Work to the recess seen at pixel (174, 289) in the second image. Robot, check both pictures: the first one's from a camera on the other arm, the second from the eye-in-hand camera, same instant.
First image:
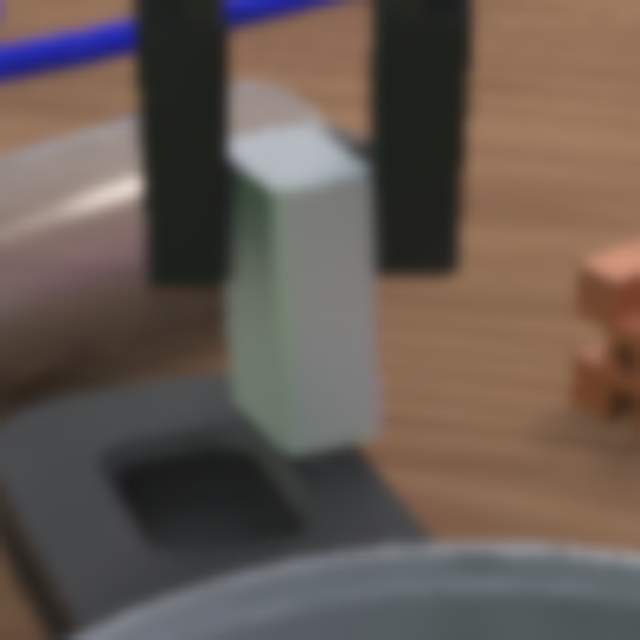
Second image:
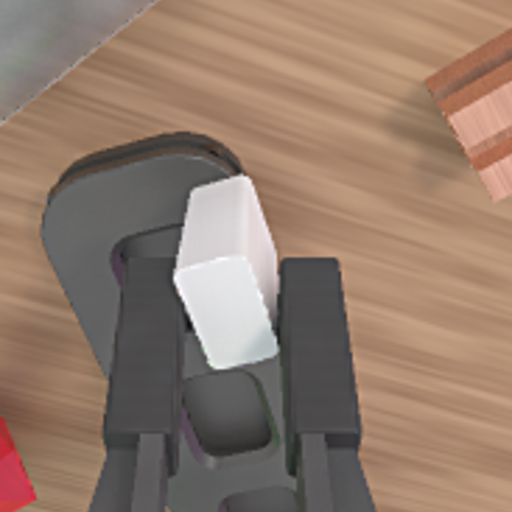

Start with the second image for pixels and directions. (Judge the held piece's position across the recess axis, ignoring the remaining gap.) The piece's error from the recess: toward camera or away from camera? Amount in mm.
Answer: Toward camera, 16.3 mm.

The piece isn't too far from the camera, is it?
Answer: No, it isn't.

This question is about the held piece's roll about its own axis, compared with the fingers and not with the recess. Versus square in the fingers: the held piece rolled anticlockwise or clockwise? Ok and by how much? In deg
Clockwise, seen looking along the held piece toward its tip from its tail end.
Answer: Anticlockwise, 18 degrees

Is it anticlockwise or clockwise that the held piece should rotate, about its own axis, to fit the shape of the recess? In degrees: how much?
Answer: Clockwise, 2 degrees

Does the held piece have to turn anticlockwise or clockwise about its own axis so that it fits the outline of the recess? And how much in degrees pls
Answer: Clockwise, 2 degrees

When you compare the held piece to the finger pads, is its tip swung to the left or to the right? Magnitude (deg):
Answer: Right, 2 degrees

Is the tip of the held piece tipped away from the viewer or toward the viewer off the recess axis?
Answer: Away

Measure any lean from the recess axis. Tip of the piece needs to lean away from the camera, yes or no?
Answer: No

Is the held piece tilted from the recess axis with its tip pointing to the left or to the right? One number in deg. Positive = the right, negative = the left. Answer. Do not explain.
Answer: 2

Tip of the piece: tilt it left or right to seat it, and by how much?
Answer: Left by 2°
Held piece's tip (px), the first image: (305, 417)
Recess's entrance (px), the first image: (208, 486)
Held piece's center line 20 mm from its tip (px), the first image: (297, 260)
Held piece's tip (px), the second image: (234, 226)
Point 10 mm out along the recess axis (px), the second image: (171, 317)
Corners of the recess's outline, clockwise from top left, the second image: (112, 248), (196, 227), (232, 327), (154, 345)
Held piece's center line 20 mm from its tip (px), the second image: (230, 277)
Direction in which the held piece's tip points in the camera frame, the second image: [0.03, -0.47, 0.88]
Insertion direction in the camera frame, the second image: [0.00, -0.51, 0.86]
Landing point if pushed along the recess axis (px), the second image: (234, 224)
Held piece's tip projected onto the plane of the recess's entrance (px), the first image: (305, 422)

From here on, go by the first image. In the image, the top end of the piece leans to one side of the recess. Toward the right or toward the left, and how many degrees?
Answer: Toward the left, 2°
